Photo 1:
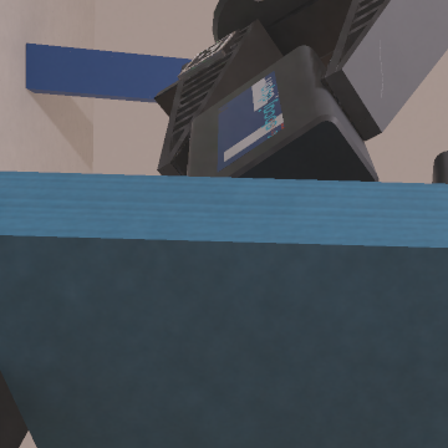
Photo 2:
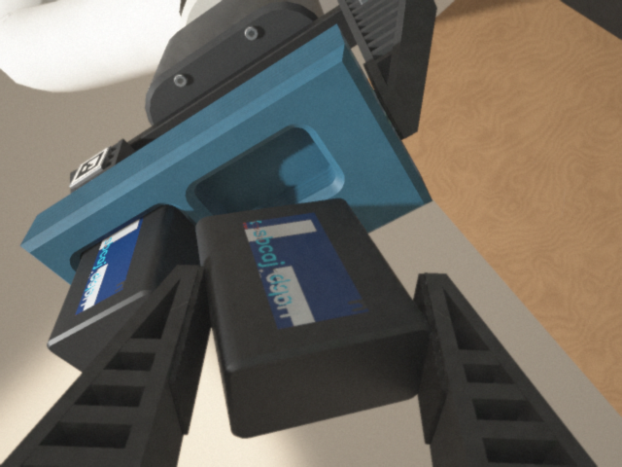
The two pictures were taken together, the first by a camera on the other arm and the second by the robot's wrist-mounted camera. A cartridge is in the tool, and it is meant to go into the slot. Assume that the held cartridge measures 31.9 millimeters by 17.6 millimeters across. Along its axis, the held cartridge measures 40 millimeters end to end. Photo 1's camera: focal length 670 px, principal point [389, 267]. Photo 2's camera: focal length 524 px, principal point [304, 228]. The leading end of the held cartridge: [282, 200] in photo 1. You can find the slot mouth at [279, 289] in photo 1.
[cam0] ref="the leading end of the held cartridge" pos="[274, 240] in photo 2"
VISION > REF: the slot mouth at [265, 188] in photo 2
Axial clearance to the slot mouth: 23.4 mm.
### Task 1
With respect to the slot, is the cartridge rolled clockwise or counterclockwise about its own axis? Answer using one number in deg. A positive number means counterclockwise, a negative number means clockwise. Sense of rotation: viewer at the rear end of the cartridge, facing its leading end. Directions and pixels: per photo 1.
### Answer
-32.1
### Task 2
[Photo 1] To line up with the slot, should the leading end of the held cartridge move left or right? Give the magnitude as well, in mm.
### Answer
right, 3 mm
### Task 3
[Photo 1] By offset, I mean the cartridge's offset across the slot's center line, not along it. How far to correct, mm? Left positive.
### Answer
-3 mm
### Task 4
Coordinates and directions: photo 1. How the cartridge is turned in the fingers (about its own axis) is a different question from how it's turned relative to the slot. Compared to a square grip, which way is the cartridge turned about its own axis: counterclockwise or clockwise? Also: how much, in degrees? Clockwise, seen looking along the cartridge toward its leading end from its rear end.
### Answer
counterclockwise, 0.9°
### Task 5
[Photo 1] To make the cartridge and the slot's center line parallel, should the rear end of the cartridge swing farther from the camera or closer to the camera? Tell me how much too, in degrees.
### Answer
closer, 5.8°
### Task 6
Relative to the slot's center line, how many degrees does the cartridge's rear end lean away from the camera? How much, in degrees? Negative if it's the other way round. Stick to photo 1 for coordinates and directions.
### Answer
5.8
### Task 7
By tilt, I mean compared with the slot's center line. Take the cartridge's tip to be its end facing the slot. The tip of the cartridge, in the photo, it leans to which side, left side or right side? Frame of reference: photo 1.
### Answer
right
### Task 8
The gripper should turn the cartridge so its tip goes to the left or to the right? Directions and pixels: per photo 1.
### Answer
So the tip goes to the left.
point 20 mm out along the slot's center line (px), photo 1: [296, 215]
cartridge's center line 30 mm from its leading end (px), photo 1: [272, 130]
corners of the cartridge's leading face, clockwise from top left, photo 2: [198, 219], [343, 198], [340, 259], [206, 282]
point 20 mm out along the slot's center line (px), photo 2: [266, 238]
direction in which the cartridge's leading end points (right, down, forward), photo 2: [-0.27, -0.54, 0.80]
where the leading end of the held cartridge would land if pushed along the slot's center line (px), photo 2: [272, 181]
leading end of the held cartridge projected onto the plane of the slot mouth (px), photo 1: [260, 284]
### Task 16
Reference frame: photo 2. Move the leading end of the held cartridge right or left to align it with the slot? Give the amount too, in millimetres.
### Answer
left, 2 mm
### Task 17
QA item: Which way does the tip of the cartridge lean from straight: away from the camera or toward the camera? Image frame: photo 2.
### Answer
The tip leans 4.1° away from the camera.
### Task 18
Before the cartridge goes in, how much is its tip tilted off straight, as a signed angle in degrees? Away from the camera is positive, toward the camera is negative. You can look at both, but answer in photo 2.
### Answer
+4.1°
